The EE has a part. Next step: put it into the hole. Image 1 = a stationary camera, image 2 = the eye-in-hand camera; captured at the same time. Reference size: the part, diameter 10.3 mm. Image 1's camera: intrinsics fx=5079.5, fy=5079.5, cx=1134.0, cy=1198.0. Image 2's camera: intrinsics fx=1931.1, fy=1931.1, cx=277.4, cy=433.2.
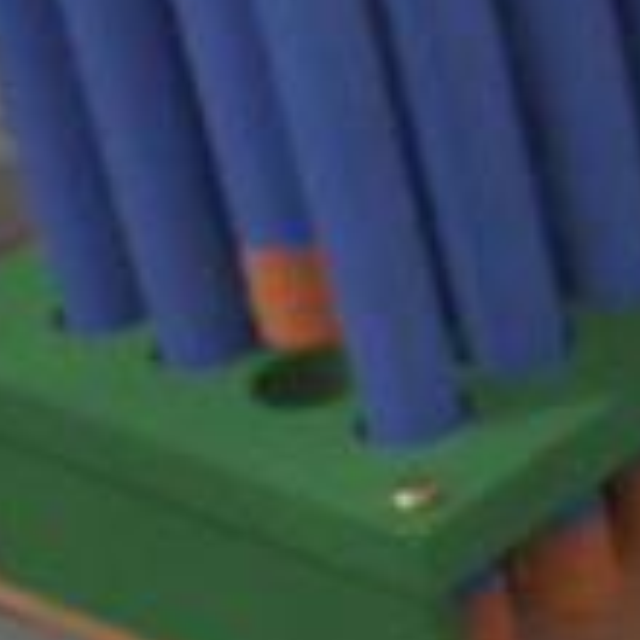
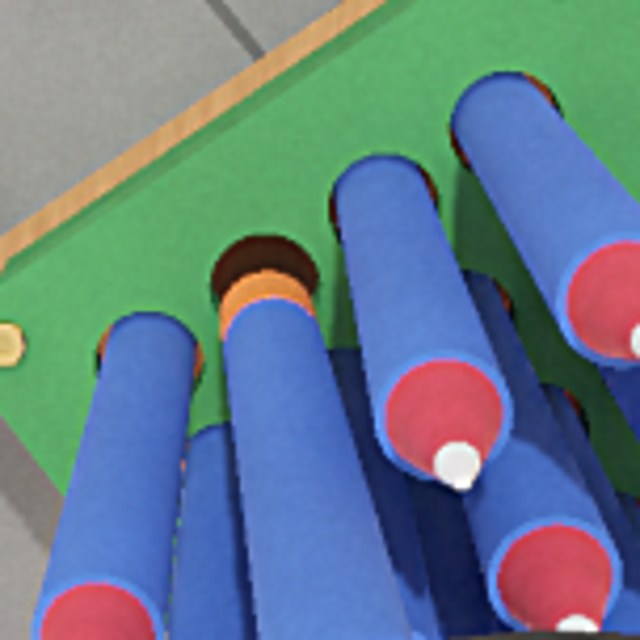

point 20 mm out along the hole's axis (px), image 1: (264, 212)
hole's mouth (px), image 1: (308, 378)
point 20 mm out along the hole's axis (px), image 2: (265, 336)
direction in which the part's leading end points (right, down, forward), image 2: [-0.06, -0.32, 0.95]
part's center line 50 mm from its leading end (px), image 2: (299, 471)
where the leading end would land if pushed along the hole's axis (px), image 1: (324, 373)
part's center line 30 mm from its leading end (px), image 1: (244, 68)
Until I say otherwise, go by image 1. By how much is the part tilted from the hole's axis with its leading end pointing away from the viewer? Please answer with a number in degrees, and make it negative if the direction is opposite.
-3.0
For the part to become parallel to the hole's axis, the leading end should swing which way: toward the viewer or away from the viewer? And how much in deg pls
away, 3.0°
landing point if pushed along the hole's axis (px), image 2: (266, 303)
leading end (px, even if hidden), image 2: (266, 315)
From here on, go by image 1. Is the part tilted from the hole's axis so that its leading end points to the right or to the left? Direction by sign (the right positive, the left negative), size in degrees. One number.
0.2
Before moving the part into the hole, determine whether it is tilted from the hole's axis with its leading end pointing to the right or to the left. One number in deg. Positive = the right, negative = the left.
0.2
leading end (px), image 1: (313, 331)
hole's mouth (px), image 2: (265, 287)
